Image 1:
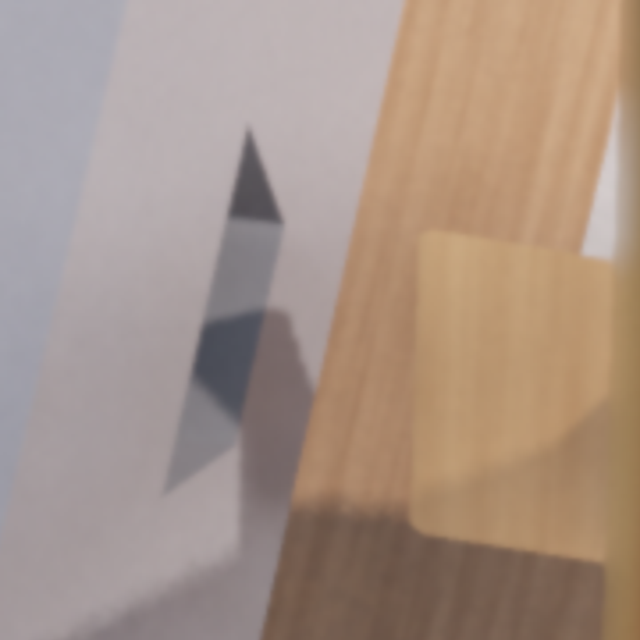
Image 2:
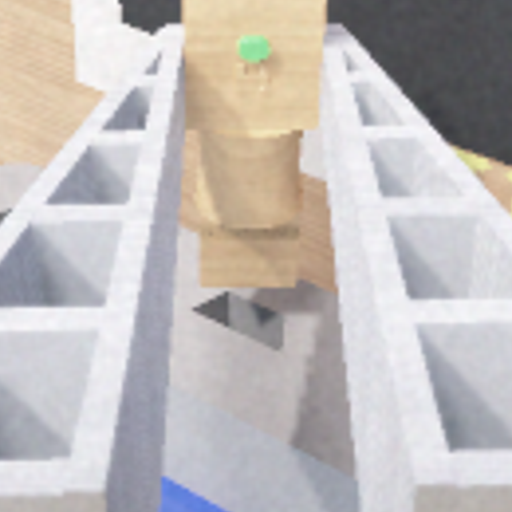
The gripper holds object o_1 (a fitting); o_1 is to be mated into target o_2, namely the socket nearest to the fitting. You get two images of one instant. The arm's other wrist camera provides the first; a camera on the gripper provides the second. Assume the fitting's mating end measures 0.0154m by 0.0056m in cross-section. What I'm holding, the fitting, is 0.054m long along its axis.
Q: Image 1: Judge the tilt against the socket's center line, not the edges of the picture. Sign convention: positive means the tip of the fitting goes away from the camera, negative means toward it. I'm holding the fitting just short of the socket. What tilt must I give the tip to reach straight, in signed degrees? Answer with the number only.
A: 2.1
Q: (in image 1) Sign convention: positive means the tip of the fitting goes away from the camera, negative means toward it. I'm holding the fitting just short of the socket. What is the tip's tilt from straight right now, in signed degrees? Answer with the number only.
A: -2.1
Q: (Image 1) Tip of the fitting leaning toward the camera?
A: Yes
